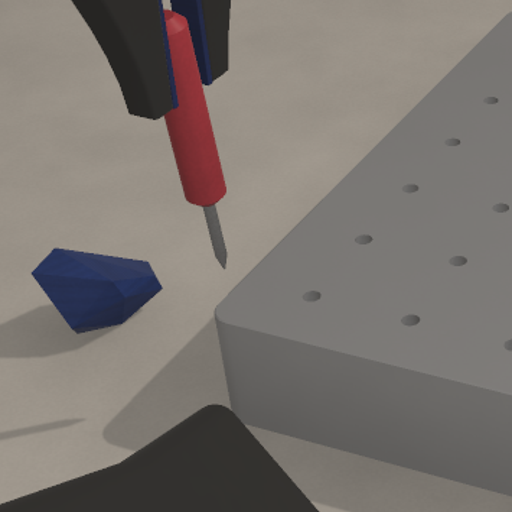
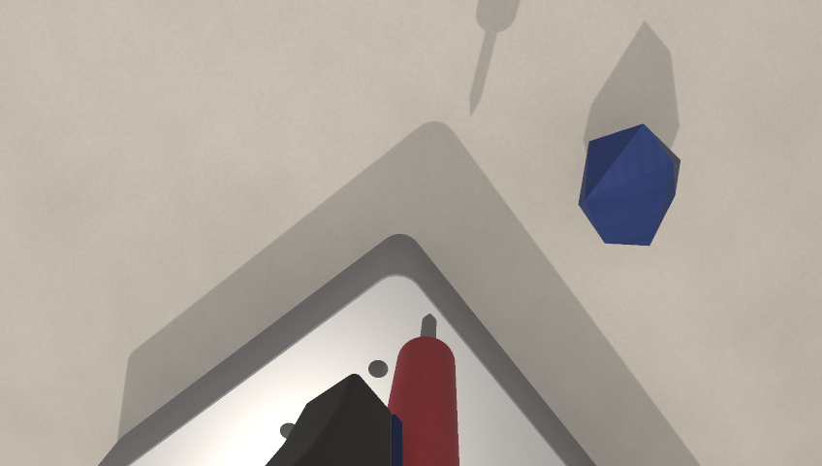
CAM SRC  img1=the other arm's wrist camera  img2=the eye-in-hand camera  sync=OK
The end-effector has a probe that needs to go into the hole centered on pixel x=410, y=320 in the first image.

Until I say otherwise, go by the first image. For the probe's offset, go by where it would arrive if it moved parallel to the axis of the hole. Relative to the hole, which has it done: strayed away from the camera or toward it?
away

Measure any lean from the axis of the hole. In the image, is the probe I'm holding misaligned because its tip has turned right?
Yes

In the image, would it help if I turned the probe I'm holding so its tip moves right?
No

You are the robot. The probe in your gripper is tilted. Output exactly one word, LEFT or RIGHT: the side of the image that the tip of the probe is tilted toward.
RIGHT

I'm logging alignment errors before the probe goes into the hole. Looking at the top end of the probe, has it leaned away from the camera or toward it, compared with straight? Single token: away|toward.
toward

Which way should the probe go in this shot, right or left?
It should go right.

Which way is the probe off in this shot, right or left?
It's off to the left.

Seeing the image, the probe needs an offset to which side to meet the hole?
The right
